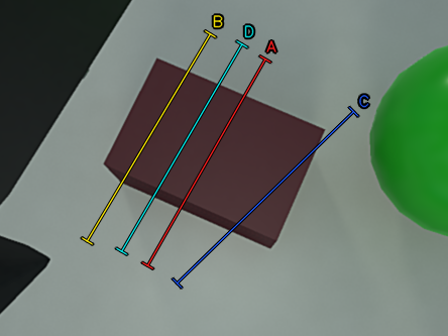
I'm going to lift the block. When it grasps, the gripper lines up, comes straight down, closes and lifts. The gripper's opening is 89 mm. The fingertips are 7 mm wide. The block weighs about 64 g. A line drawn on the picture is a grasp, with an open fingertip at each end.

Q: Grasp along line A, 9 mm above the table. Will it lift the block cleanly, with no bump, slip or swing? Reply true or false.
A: true
